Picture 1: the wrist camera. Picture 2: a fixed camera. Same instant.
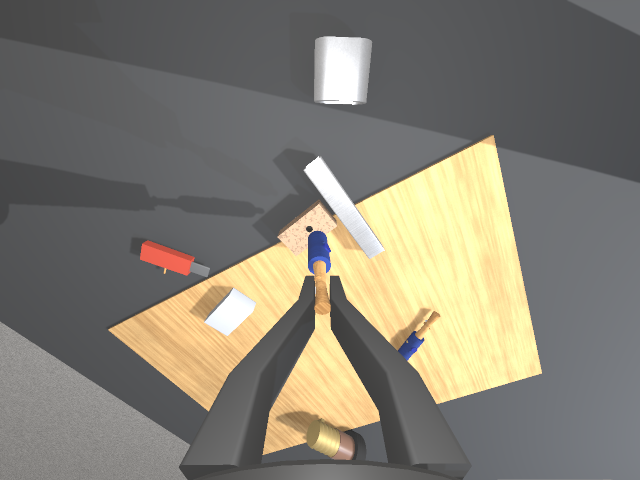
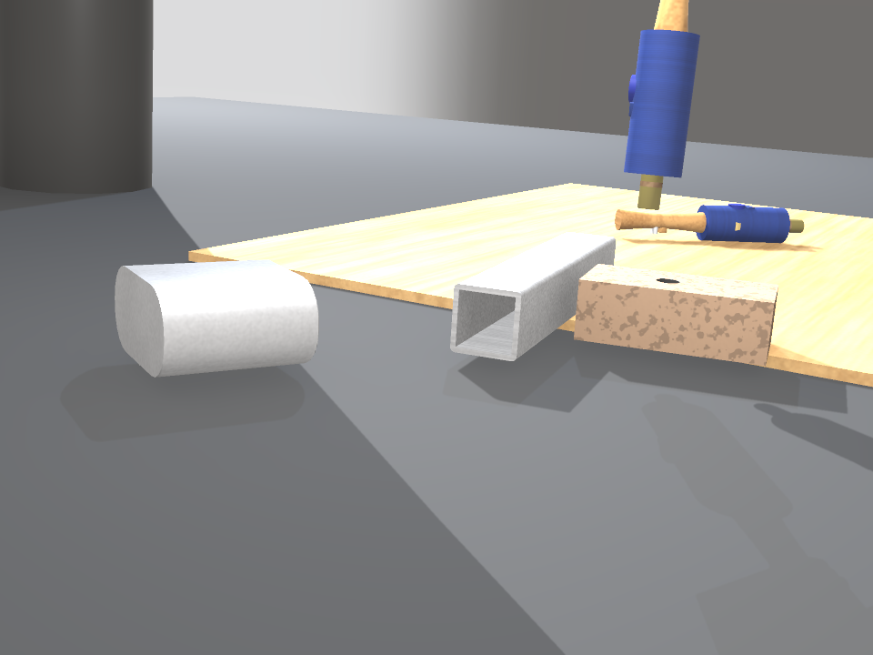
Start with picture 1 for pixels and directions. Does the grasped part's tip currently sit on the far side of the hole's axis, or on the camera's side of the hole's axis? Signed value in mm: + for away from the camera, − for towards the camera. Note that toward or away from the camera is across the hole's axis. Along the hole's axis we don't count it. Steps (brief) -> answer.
Picture 1: leading end at (317, 233), hole at (309, 229)
Picture 2: leading end at (648, 208), hole at (668, 280)
Let g be the gap along the axis, d the offset away from picture 1's camera, and s the offset to the right in picture 1
s ≈ 6.0 mm
In picture 1 it looks 2.9 mm out along the axis: 0.38 g + 0.92 d - 0.04 s = 2.9
In picture 2 it looks 16.1 mm out along the axis: 0.98 g + 0.12 d + 0.14 s = 16.1
Solving: g = 16.0 mm, d = -3.2 mm
Final answer: -3.2
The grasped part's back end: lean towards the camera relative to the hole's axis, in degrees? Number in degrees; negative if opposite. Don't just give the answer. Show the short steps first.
If it were straight, the grasped part would be seen about 23° from end-on
It's seen about 28° from end-on
Its back end leans 28 - 23 = 5° away from the camera, so its leading end points towards the camera
Final answer: -5
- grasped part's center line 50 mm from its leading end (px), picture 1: (320, 277)
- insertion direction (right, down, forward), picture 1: [0.00, -0.42, 0.91]
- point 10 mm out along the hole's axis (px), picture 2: (672, 238)
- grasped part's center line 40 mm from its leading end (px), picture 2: (670, 31)
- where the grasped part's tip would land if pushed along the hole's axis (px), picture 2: (641, 276)
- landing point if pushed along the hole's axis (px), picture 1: (317, 225)
